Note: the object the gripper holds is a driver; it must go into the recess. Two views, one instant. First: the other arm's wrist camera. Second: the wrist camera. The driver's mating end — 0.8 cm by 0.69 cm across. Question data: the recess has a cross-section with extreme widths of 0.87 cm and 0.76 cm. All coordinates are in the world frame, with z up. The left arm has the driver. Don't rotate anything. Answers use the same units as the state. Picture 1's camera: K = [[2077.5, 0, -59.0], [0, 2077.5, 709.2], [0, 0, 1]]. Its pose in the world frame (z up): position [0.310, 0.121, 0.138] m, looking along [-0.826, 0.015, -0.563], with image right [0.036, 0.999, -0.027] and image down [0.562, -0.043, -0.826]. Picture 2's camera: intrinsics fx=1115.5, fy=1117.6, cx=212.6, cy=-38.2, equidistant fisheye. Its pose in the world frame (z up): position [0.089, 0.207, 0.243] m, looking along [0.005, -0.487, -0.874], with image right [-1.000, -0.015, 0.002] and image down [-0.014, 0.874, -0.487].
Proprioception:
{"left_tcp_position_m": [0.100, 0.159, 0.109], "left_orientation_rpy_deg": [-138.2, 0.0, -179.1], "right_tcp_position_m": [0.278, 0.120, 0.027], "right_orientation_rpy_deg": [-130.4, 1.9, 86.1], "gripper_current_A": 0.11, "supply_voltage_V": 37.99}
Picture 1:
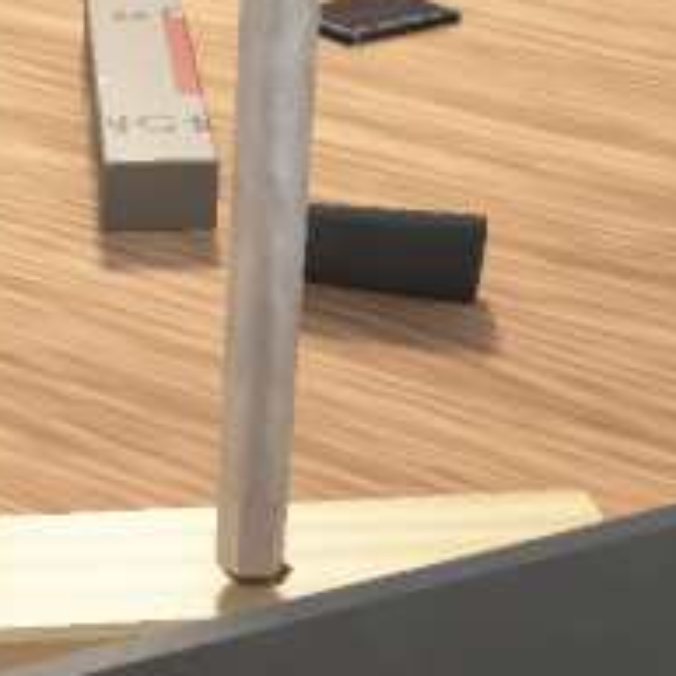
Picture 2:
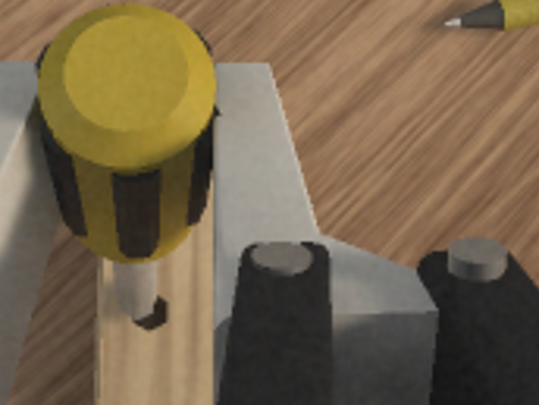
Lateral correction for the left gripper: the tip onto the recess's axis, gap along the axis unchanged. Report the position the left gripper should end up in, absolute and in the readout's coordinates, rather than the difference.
[0.098, 0.160, 0.109]
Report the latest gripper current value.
0.11 A
